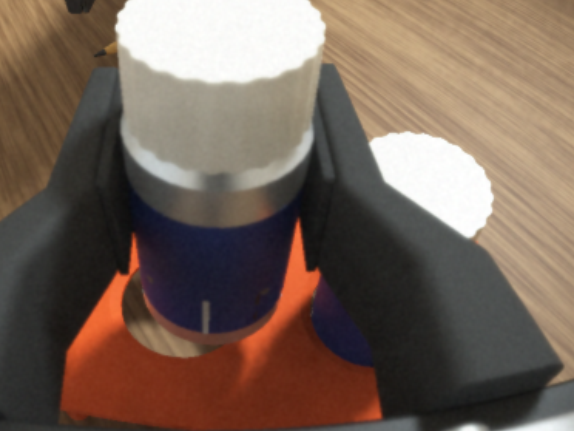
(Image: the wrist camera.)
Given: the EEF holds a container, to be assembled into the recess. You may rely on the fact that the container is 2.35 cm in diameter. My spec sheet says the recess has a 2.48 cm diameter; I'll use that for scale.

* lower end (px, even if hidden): (212, 289)
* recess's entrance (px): (183, 297)
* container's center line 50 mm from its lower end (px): (220, 41)
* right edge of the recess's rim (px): (248, 292)
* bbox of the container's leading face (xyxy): [155, 244, 268, 339]

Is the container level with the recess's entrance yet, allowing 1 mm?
no
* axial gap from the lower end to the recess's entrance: 10.1 mm
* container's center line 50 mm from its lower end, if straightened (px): (203, 41)
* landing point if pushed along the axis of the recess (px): (213, 317)
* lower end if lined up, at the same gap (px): (180, 268)

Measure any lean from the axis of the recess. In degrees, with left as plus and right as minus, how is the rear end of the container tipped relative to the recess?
-2.1°

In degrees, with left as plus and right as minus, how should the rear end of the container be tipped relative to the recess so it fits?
+2.1°

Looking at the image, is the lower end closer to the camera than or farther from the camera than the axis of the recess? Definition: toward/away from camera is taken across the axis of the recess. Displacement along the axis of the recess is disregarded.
closer

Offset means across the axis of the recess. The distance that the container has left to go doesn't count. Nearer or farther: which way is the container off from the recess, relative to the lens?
Nearer
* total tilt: 2.1°
